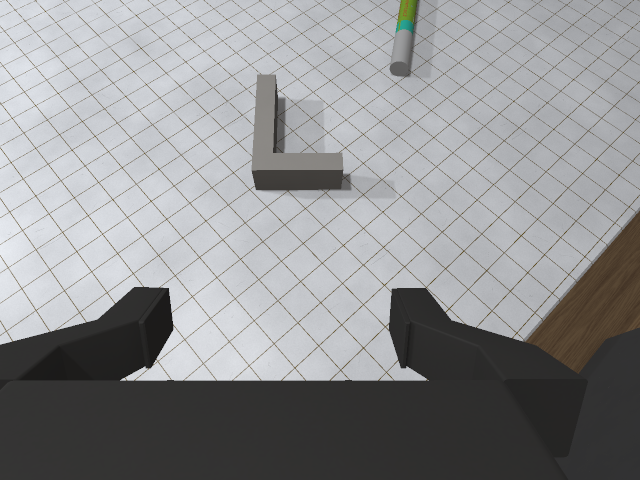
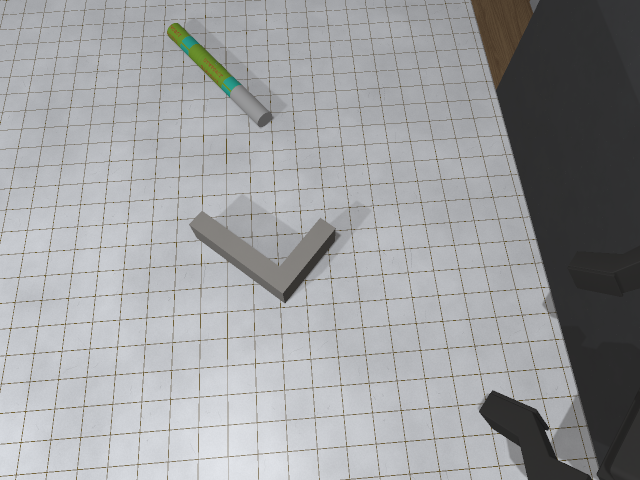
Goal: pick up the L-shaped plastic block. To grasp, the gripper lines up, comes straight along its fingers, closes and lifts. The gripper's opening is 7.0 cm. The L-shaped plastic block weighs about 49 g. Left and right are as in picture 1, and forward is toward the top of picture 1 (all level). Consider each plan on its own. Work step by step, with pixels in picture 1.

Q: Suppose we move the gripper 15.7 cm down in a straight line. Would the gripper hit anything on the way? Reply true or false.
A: Path of the gripper's tip: (281, 308) to (296, 376)
Height above the table: 14.3 cm to -1.4 cm
After 13.8 cm, a finger hits the table at (355, 382).
Answer: true

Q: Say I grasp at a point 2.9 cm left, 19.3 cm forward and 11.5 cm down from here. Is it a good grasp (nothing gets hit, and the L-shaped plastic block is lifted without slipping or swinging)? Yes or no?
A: Open fingertips: (216, 103) and (308, 104)
Their height above the table: 2.7 cm
Way in: clear.
The fingers overlap it by 0.6 cm from their tips.
Width at the pads: 1.4 cm
Once gripped, the pads press on it head-on.
Weight: about 49 g
Center of mass: (280, 144)
The pads can hold that.
Answer: Yes

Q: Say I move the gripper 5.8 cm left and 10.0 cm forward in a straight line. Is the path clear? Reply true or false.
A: Path of the gripper's tip: (281, 308) to (153, 75)
Height above the table: 14.3 cm to 14.3 cm
Nothing is in the way.
Answer: true

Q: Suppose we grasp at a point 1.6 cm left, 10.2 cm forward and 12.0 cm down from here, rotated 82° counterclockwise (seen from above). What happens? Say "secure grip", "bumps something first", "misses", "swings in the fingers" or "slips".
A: Open fingertips: (265, 260) and (284, 170)
Their height above the table: 2.2 cm
Way in: a finger hits the L-shaped plastic block at (303, 167).
Answer: bumps something first

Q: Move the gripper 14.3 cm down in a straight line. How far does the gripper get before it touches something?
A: Path of the gripper's tip: (281, 308) to (296, 373)
Height above the table: 14.3 cm to 0.0 cm
After 13.8 cm, a finger hits the table at (355, 382).
Answer: About 13.8 cm

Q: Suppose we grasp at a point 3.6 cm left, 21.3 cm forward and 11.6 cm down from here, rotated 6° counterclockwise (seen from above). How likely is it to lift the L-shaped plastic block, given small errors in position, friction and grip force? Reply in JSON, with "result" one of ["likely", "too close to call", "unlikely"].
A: Open fingertips: (209, 88) and (299, 82)
Their height above the table: 2.7 cm
Way in: clear.
The fingers overlap it by 0.6 cm from their tips.
Width at the pads: 1.4 cm
Once gripped, the pads press on it head-on.
Weight: about 49 g
Center of mass: (280, 144)
The pads can hold that.
Answer: {"result": "likely"}

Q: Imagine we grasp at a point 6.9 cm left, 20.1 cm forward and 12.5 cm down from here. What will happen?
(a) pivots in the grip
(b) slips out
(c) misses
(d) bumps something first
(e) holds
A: Open fingertips: (168, 105) and (258, 106)
Their height above the table: 1.8 cm
Way in: a finger hits the L-shaped plastic block at (258, 117).
Answer: d
